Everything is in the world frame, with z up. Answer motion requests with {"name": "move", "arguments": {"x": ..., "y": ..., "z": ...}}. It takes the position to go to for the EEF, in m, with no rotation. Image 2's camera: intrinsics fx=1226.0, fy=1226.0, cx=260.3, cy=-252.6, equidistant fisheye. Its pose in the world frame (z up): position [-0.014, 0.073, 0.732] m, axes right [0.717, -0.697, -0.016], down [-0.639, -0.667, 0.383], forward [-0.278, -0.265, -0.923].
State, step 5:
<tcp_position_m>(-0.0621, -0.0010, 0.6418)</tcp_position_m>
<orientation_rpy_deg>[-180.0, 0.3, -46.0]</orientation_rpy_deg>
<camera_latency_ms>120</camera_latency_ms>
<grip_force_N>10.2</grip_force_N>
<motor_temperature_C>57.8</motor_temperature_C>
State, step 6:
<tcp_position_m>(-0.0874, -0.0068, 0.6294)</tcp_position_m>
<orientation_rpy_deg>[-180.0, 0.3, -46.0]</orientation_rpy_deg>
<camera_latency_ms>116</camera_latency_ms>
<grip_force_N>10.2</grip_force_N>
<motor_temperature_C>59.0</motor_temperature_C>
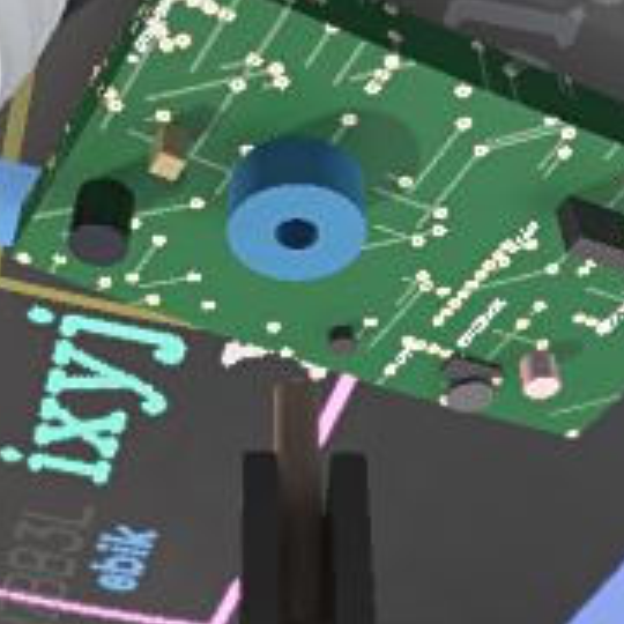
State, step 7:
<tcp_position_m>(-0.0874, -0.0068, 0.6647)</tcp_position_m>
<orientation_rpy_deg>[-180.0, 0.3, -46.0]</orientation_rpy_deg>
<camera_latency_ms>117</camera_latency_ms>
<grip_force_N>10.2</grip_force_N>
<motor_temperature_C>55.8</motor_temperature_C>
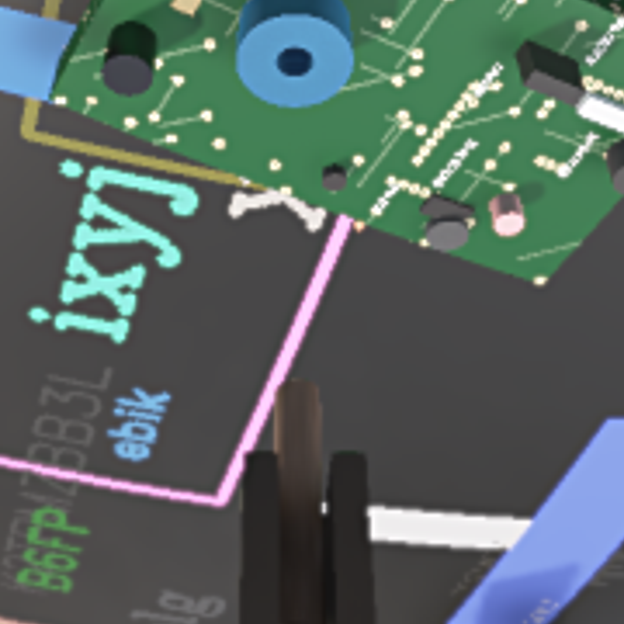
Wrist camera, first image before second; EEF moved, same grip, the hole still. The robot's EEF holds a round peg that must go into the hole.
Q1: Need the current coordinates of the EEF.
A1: (-0.0874, -0.0068, 0.6647)
